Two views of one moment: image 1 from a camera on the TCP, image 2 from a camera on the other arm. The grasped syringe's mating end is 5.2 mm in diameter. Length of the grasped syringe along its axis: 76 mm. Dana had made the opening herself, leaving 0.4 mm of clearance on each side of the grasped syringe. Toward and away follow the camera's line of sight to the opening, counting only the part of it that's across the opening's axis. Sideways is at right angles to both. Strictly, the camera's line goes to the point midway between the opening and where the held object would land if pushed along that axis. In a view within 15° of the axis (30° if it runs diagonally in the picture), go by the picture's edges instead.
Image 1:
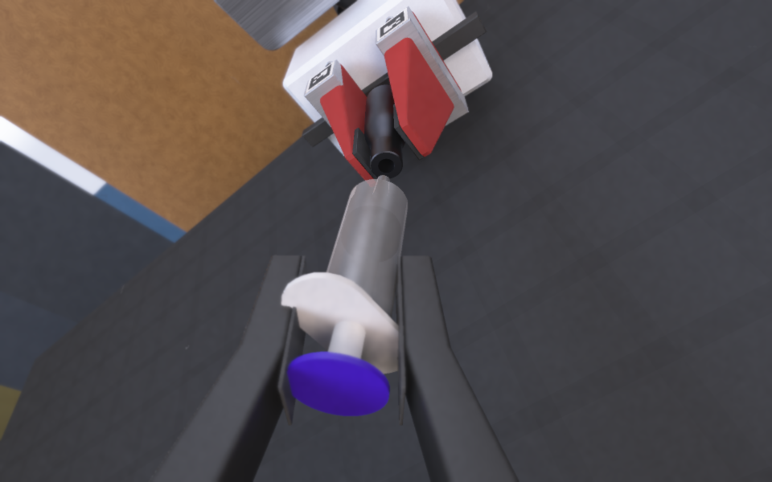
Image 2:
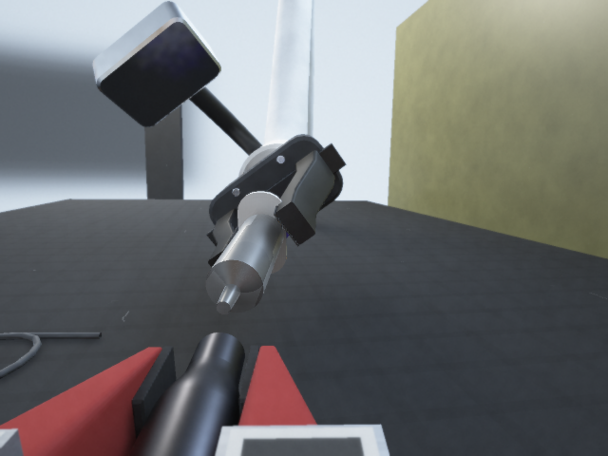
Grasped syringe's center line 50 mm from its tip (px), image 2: (257, 243)
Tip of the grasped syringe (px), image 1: (383, 180)
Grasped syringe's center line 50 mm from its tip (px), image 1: (358, 294)

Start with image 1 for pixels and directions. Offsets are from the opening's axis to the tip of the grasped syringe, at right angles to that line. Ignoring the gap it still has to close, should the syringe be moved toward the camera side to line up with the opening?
No

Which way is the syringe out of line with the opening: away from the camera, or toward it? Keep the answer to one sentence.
It is out of line toward the camera.
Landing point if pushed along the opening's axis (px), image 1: (383, 154)

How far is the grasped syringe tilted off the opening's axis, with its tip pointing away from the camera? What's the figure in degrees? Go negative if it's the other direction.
0
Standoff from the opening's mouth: 16.0 mm
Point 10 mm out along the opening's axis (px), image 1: (386, 181)
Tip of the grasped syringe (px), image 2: (223, 307)

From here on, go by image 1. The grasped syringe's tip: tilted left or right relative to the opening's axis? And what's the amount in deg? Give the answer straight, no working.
Right, 7 degrees
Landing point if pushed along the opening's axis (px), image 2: (211, 337)
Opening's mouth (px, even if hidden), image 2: (220, 353)
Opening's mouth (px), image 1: (386, 165)

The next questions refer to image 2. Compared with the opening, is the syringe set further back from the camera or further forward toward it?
Further forward

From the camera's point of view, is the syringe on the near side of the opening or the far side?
The near side.
